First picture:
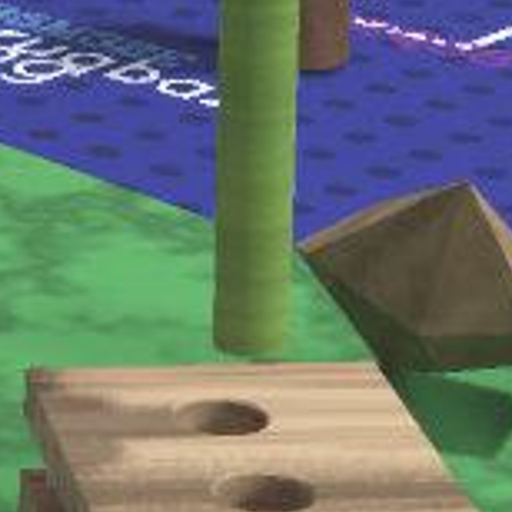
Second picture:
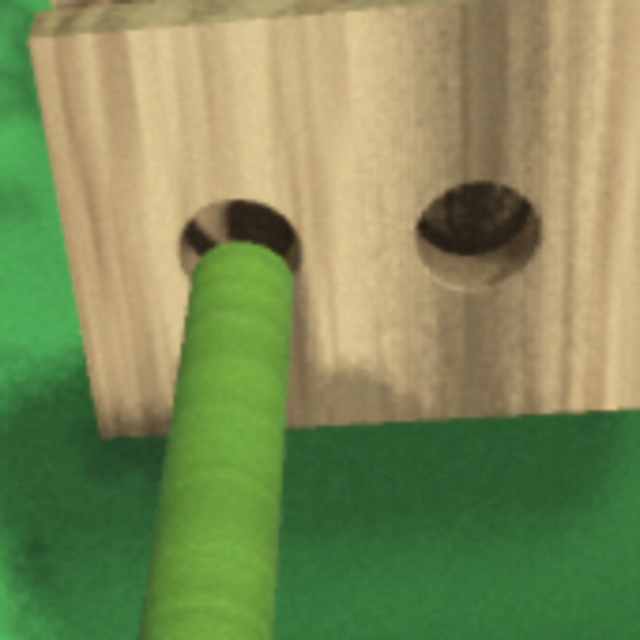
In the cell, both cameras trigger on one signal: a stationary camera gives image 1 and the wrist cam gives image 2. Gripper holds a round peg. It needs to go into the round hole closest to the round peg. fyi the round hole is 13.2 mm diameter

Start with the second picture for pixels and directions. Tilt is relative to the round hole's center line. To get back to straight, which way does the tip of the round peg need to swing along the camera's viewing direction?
Away from the camera
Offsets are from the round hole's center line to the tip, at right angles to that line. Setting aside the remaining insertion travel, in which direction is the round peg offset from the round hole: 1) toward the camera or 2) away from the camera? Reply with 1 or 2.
1
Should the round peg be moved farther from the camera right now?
Yes
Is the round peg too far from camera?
No
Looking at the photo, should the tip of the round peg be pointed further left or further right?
It should be pointed further left.
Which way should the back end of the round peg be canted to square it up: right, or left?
It should be canted right.
